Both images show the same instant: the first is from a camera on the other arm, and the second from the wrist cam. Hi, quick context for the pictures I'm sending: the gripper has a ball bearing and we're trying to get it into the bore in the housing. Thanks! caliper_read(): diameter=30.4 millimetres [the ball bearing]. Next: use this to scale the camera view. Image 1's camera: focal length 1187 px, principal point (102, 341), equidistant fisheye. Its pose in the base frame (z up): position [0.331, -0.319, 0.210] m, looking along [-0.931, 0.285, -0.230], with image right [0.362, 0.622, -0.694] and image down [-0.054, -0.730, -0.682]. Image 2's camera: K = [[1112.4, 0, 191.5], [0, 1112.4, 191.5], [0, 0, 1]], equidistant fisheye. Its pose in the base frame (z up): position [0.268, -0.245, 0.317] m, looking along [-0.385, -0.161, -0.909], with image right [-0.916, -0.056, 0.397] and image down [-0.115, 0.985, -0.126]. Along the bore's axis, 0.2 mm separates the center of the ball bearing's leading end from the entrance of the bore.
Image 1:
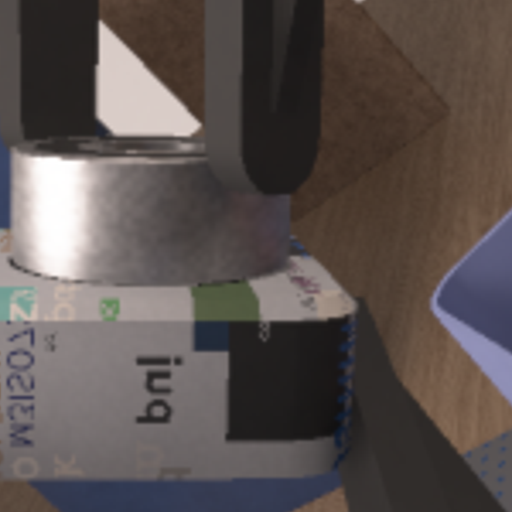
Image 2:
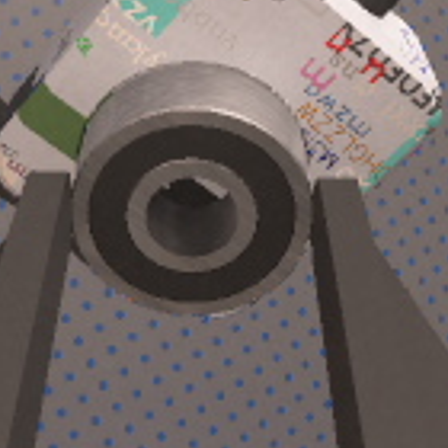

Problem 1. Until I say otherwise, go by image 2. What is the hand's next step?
It's lined up and straight, so slide it straight in.
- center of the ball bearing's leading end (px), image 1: (150, 256)
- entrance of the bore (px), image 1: (150, 257)
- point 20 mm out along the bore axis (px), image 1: (151, 75)
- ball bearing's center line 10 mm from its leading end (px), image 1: (151, 166)
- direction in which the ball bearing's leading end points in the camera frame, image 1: [0.00, 0.97, 0.25]
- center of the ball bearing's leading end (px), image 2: (192, 170)
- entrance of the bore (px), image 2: (192, 169)
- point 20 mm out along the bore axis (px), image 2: (191, 252)
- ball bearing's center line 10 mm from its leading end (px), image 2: (192, 208)
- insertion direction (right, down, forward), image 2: [0.01, -0.50, 0.86]
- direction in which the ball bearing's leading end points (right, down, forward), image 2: [0.01, -0.50, 0.86]
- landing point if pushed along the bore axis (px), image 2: (192, 169)
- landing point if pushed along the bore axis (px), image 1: (150, 257)
